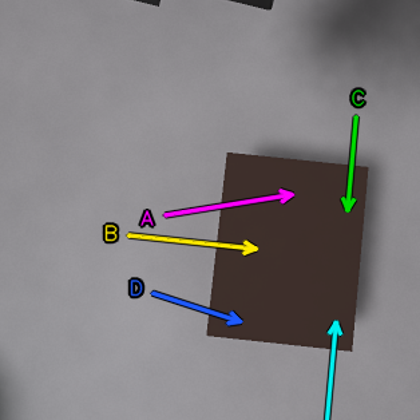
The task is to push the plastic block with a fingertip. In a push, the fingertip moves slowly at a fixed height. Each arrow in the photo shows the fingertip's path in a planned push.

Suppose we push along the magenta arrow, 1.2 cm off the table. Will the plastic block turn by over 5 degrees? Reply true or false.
true
